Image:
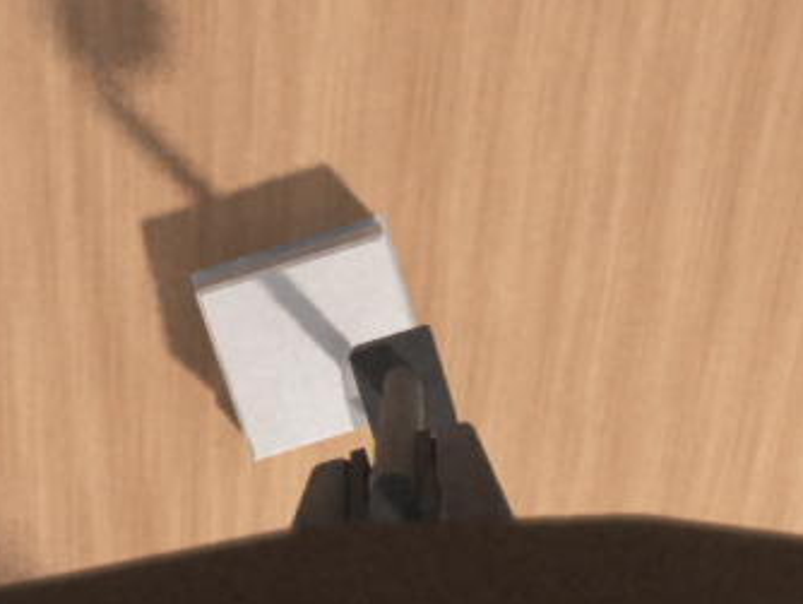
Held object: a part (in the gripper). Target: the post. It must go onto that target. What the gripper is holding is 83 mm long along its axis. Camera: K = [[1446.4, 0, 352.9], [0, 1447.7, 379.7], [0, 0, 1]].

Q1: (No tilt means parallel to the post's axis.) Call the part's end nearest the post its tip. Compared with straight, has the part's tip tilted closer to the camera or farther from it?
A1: Farther from the camera.
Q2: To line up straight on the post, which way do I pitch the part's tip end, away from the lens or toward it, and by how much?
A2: Toward the lens, 8.2°
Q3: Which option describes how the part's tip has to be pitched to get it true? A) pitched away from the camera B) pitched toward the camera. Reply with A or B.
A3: B
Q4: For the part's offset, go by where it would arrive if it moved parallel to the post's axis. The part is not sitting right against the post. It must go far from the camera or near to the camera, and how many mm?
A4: Far from the camera, by 3.7 mm.
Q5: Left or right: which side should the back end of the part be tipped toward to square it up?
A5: Right
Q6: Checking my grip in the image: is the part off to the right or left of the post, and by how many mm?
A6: Right, 8.3 mm
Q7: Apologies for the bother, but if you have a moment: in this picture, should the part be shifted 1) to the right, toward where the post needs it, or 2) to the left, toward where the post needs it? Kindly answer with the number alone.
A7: 2
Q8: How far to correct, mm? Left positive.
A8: 8.3 mm
